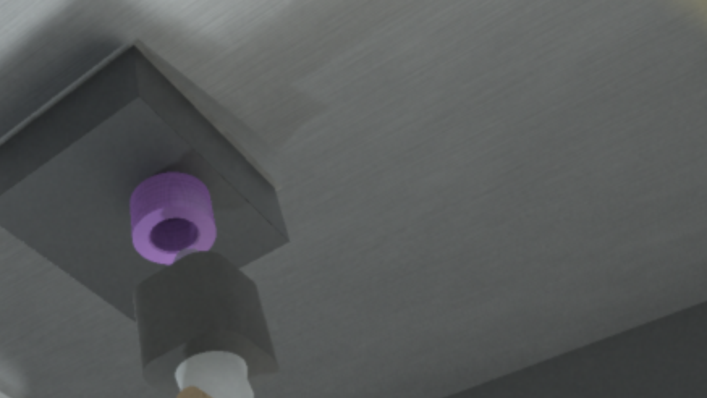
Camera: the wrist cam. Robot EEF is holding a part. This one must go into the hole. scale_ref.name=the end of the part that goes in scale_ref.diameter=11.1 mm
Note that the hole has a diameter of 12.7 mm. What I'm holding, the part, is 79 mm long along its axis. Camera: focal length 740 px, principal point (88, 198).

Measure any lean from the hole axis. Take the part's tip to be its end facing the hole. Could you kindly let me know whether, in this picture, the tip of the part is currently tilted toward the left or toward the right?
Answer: The tip is tilted toward the left.
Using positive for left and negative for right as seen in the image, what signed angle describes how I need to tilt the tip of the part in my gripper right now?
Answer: -2°
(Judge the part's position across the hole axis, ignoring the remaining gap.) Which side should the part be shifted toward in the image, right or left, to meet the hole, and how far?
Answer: Left, 2.9 mm
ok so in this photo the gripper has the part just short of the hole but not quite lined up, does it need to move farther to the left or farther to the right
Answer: farther to the left
